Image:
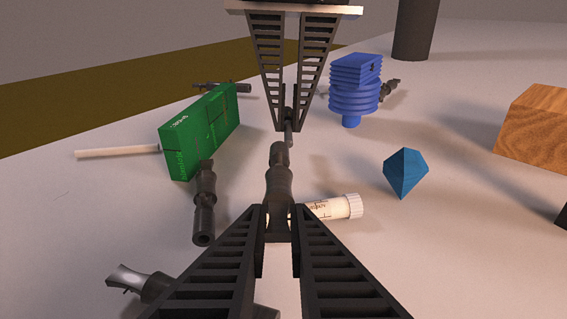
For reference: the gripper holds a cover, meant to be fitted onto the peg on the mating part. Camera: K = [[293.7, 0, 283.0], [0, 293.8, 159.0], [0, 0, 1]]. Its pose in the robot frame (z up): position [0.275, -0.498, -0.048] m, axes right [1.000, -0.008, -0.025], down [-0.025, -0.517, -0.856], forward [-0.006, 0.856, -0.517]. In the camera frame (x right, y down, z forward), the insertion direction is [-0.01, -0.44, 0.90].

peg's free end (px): (288, 144)
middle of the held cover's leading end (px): (279, 149)
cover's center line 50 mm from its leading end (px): (278, 188)
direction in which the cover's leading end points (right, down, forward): [-0.01, -0.44, 0.90]
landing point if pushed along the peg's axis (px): (279, 146)
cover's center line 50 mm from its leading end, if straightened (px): (278, 188)
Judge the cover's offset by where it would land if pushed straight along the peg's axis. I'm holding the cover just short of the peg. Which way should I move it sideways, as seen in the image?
Right.
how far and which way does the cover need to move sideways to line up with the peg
6.4 mm right
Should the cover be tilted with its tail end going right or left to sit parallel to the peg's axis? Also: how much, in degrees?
0°
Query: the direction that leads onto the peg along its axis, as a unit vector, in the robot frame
[0.00, 1.00, -0.08]
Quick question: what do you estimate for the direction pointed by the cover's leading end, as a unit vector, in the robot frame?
[0.00, 1.00, -0.08]
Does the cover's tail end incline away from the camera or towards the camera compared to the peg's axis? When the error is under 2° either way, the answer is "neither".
neither
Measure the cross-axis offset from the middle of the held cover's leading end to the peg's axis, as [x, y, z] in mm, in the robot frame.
[6.4, 0.1, 0.8]
